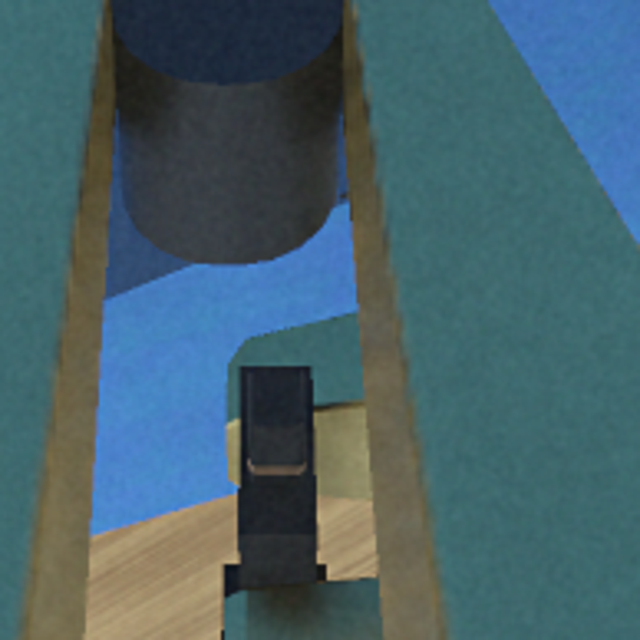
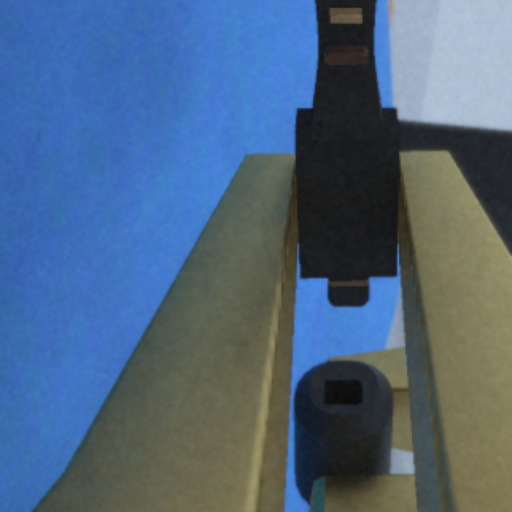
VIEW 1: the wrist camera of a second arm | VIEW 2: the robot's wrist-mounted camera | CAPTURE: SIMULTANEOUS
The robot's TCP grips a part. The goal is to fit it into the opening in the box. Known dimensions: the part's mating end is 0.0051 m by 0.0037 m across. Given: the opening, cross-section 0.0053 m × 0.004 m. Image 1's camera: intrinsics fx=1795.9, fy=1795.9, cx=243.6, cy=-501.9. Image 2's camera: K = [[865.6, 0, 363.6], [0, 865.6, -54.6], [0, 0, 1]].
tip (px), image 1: (277, 396)
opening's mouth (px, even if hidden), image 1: (243, 190)
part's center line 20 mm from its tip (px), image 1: (275, 574)
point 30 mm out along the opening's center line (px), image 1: (244, 499)
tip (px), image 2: (348, 297)
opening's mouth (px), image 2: (342, 392)
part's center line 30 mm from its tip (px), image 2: (346, 86)
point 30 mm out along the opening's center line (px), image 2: (345, 209)
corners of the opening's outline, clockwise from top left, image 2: (323, 379), (362, 379), (362, 405), (322, 404)
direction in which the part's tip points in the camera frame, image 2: [0.00, 0.93, 0.37]
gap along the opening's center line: 18.3 mm
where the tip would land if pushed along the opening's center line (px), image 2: (346, 405)
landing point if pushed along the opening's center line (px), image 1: (278, 197)
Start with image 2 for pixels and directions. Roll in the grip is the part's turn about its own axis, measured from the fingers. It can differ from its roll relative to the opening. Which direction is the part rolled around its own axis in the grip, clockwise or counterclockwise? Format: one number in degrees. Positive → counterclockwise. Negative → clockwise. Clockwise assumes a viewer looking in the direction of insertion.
0
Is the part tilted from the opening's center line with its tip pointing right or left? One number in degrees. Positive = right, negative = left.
+1
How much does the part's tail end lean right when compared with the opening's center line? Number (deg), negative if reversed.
-1
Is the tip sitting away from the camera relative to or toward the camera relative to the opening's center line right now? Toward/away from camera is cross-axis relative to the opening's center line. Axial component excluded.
toward
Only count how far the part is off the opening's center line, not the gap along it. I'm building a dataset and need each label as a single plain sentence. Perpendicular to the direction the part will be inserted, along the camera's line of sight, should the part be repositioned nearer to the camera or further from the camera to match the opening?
It should be repositioned further from the camera.
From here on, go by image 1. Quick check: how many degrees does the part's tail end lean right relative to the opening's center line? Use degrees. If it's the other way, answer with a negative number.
0
